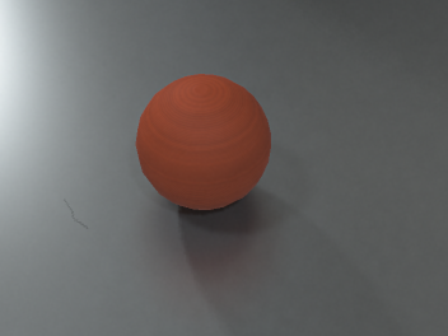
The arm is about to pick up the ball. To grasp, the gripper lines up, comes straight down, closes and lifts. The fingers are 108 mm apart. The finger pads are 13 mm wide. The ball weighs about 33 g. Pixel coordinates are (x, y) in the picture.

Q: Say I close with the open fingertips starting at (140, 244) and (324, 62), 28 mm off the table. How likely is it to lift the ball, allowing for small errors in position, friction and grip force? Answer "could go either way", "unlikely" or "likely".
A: could go either way
